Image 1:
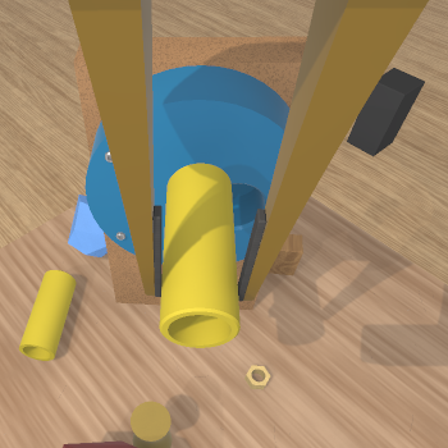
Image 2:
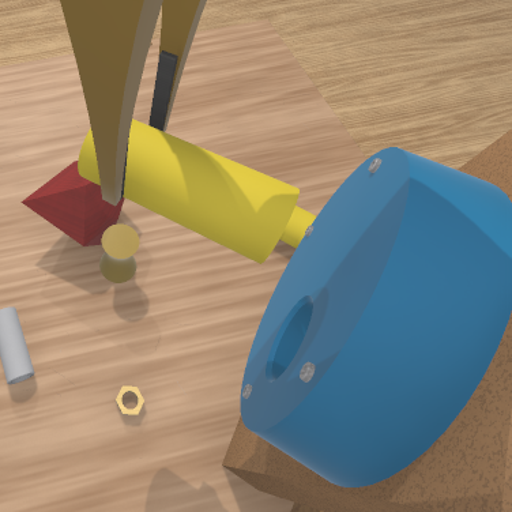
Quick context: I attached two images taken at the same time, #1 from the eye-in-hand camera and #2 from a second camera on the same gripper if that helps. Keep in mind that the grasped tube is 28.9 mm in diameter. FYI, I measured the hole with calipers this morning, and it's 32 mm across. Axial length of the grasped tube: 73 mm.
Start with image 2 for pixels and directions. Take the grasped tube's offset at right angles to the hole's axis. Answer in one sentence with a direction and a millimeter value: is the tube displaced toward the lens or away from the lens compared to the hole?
It is displaced 20 mm toward the lens.
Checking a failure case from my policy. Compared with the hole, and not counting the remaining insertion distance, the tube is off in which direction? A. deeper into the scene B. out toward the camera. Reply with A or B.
B
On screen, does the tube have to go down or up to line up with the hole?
Down
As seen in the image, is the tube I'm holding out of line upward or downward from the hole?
upward
